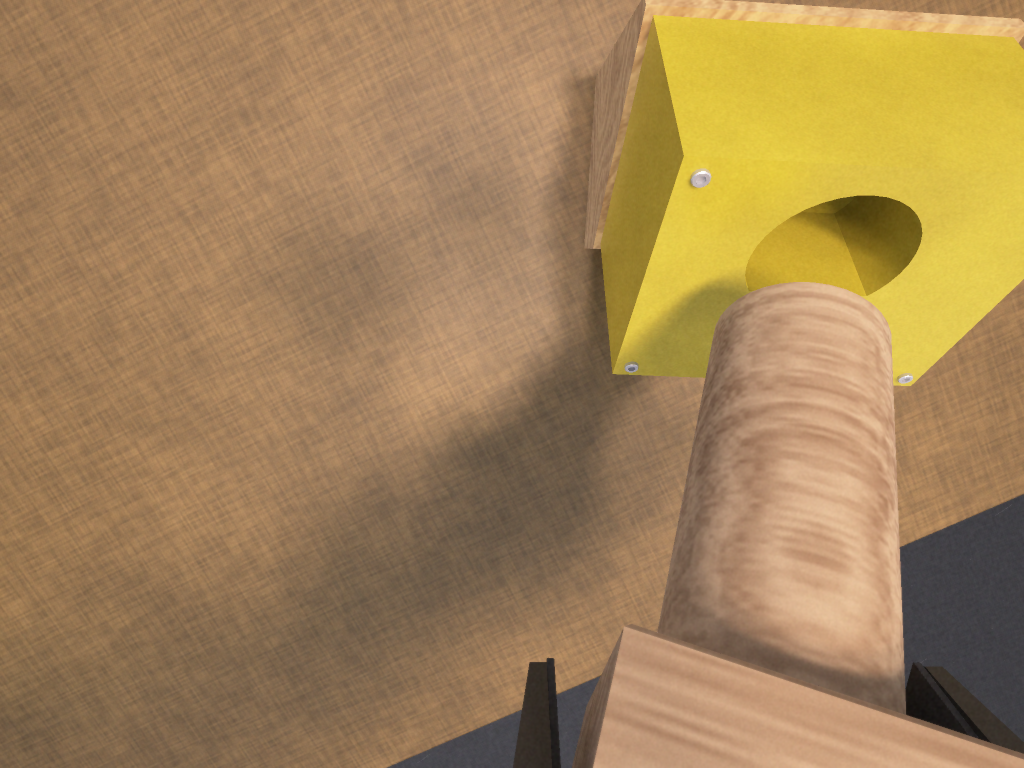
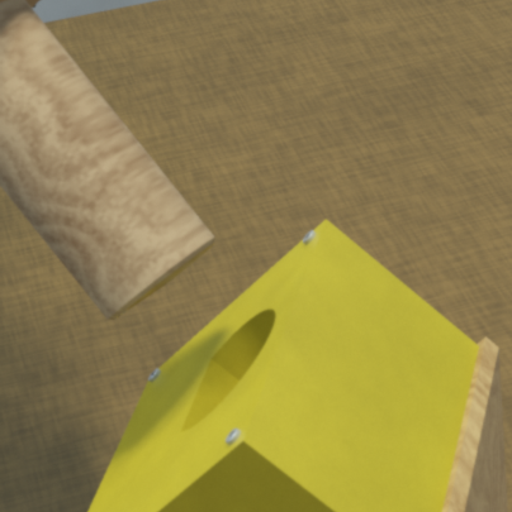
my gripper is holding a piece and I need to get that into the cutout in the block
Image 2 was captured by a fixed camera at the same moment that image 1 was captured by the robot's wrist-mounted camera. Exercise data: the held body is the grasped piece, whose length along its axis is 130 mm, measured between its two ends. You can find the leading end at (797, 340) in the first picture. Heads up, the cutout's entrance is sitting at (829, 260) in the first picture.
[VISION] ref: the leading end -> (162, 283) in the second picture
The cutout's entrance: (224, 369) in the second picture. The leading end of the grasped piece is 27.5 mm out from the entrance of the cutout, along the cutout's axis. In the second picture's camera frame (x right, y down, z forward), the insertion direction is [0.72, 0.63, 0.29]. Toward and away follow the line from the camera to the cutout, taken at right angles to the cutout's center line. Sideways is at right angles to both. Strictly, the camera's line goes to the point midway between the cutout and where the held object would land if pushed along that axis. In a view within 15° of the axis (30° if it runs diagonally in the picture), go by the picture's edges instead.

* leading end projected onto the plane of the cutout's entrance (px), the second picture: (235, 340)
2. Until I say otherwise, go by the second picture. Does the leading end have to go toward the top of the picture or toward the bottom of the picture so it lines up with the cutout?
down
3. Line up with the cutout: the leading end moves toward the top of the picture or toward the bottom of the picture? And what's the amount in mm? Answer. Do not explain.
8.4 mm down
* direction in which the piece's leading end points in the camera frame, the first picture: [0.32, -0.75, 0.57]
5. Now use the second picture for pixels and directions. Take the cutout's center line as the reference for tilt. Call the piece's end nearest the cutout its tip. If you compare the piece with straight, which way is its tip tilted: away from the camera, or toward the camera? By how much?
Toward the camera, 13 degrees
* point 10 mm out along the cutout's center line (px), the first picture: (840, 287)
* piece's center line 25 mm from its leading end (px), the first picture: (791, 419)
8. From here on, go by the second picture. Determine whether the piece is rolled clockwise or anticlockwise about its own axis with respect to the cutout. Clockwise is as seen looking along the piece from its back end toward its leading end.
anticlockwise
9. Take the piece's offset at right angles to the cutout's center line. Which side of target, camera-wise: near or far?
Far.
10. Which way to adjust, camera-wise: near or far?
Near.
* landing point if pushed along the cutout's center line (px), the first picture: (773, 260)
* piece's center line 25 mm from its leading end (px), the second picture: (108, 216)
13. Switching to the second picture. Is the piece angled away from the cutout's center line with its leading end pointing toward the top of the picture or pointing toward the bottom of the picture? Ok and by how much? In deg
13° down
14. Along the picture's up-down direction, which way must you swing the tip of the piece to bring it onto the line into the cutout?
Upward
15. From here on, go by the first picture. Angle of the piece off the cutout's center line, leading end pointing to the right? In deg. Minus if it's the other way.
13
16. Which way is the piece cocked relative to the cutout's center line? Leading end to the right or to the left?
right
